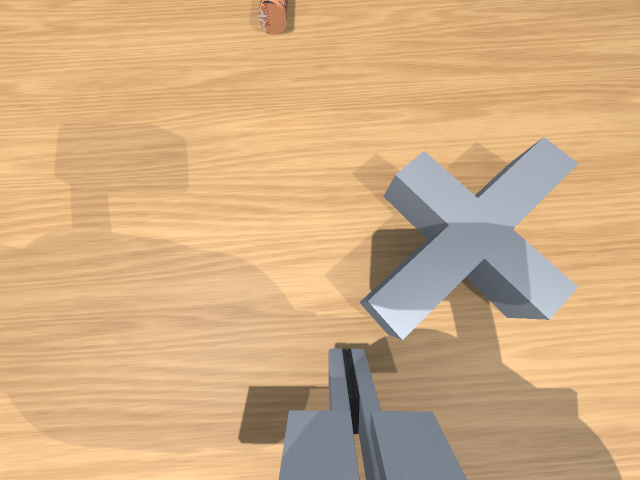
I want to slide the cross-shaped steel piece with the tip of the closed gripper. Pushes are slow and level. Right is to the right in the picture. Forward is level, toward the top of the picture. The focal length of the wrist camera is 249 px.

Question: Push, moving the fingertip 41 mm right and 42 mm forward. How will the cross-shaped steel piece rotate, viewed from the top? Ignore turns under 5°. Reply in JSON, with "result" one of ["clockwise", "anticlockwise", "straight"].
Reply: {"result": "straight"}
